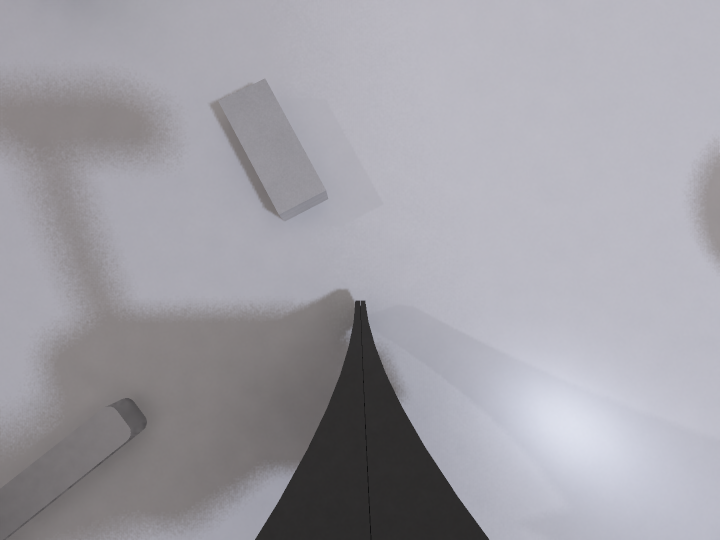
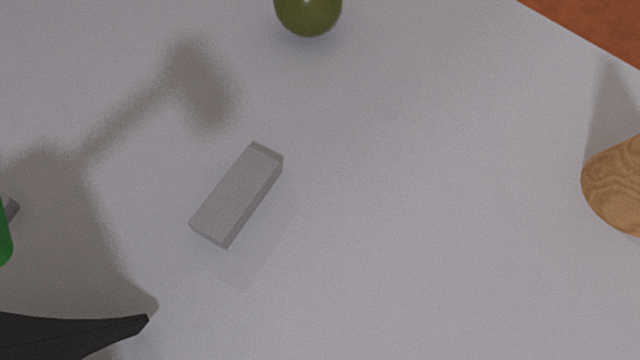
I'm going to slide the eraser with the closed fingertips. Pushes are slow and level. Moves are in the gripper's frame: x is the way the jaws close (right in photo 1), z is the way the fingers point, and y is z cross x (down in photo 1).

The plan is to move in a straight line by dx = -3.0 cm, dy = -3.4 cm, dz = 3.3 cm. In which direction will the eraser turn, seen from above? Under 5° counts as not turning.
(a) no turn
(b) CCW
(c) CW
a
